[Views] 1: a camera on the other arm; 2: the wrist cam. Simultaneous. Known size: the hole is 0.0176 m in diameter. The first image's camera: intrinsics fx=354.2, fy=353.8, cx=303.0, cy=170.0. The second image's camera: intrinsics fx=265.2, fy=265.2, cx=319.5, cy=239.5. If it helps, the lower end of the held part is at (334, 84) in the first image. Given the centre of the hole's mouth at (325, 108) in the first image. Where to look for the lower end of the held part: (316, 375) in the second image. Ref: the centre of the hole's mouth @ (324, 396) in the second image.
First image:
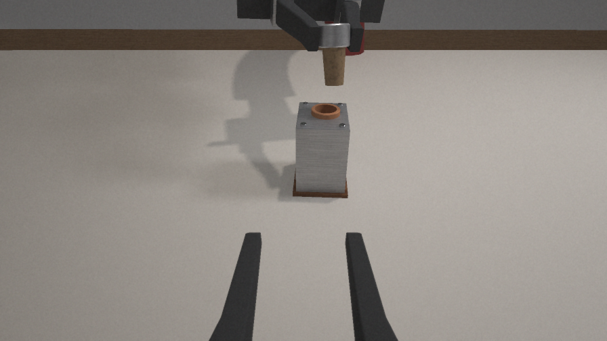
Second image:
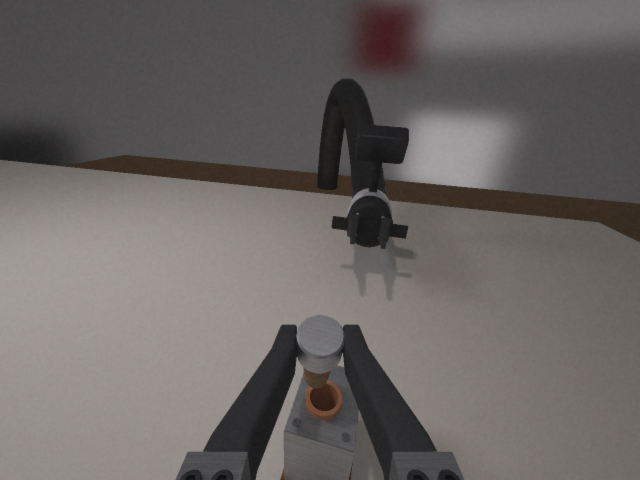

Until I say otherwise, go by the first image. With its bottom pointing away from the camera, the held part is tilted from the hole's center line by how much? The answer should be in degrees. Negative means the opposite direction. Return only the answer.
-11.3
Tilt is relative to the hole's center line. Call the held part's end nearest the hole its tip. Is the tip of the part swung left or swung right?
It's swung right.
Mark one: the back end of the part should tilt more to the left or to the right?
right
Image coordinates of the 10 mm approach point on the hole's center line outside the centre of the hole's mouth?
(326, 96)
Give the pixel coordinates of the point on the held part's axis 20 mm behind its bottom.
(334, 57)
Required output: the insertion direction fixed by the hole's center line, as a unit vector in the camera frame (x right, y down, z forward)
[-0.01, 0.84, 0.55]
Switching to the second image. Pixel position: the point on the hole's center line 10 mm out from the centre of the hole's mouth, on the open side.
(325, 386)
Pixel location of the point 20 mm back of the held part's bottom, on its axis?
(318, 358)
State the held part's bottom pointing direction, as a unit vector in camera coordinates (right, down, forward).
[-0.07, 0.78, 0.62]
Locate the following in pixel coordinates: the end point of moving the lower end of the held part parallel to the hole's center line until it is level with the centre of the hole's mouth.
(314, 396)
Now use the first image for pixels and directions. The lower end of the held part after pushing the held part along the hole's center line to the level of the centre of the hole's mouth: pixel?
(332, 108)
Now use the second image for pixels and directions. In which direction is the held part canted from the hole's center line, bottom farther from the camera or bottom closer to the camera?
farther
